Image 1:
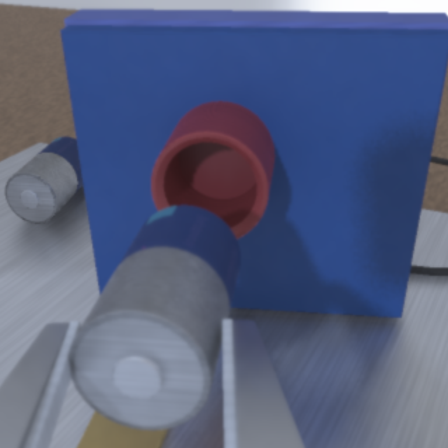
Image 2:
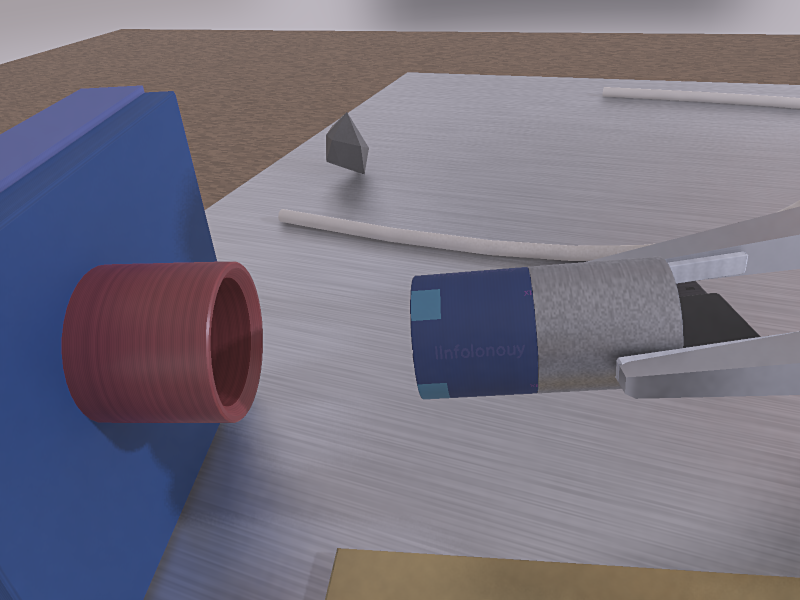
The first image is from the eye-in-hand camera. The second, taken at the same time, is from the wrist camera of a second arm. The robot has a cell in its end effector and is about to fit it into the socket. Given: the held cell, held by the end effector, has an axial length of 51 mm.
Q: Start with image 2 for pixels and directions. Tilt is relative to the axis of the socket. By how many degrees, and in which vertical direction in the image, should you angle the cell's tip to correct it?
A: 3° up
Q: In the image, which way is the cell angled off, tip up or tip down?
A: Tip down
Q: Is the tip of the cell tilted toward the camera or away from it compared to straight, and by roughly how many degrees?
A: Away from the camera, 2°
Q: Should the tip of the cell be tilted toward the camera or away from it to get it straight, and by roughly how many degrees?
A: Toward the camera, 2°
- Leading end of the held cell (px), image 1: (188, 255)
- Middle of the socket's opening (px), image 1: (208, 191)
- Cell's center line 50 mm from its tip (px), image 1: (138, 375)
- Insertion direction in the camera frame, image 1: [0.13, -0.59, 0.80]
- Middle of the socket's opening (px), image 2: (239, 341)
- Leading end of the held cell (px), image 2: (417, 337)
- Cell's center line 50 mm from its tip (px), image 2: (665, 320)
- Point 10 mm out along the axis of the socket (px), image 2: (284, 340)
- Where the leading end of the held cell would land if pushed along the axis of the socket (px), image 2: (239, 339)
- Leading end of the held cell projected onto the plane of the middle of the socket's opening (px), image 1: (210, 191)
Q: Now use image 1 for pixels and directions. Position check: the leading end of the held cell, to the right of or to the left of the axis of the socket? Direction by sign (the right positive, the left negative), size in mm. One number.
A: 0.5
